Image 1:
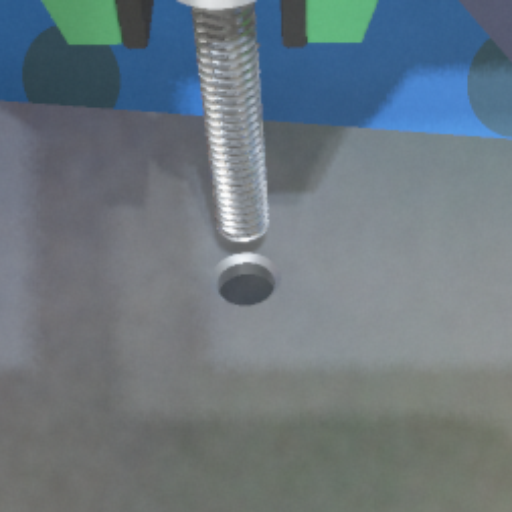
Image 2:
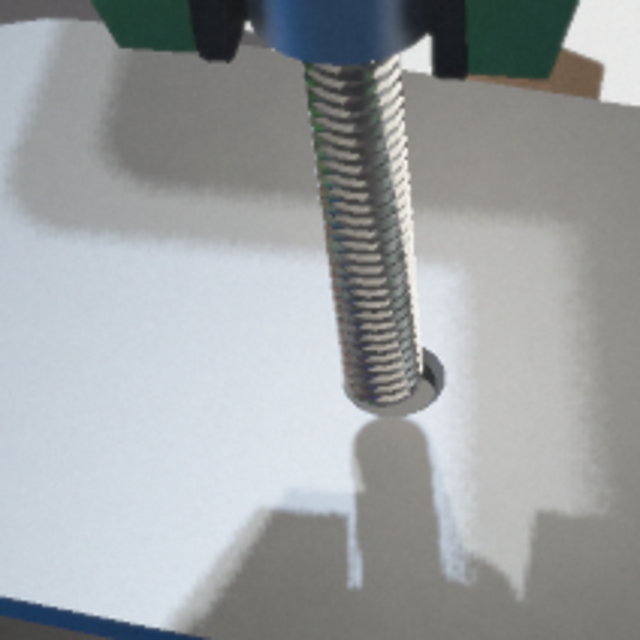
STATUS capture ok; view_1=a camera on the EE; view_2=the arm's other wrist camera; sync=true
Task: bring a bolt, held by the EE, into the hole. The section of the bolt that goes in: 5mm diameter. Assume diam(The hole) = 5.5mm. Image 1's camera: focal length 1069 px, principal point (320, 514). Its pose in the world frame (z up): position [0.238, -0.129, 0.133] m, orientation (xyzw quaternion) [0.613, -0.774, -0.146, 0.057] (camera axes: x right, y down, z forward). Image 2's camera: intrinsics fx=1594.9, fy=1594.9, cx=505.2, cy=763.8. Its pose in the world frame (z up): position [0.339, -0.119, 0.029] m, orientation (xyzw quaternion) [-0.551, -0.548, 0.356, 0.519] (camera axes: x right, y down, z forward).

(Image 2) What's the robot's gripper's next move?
Move the bolt 0.7 mm to the right and 3.5 mm further from the camera. Then push it straight in.
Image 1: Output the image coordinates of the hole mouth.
(245, 279)
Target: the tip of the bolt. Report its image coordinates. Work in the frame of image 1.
(242, 224)
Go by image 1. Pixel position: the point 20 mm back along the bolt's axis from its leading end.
(225, 32)
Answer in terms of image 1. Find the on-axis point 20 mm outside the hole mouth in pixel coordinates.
(228, 101)
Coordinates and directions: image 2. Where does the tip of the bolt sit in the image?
(382, 379)
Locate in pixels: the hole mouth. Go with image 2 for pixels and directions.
(393, 378)
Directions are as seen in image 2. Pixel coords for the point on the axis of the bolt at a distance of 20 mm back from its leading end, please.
(354, 97)
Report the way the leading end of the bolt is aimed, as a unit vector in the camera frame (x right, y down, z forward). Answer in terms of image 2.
[0.01, 0.51, 0.86]
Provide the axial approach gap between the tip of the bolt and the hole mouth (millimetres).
3.5 mm
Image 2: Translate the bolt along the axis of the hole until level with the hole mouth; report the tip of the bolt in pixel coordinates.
(386, 419)
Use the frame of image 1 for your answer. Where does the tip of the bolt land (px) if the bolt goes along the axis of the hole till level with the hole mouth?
(245, 251)
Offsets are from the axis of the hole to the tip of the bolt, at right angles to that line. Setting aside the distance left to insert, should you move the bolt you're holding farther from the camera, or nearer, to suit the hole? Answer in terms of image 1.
Nearer
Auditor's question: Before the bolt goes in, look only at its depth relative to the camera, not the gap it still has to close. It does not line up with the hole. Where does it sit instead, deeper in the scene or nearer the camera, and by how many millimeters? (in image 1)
Deeper in the scene, 3.5 mm
